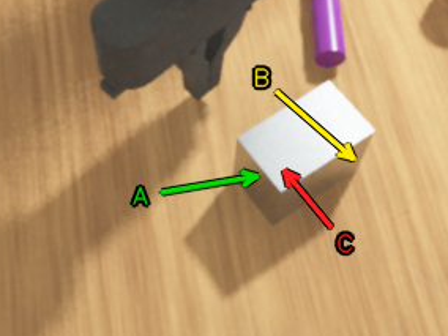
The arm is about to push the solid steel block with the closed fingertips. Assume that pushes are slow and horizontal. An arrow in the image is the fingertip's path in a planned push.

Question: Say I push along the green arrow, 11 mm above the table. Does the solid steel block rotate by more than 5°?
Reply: No
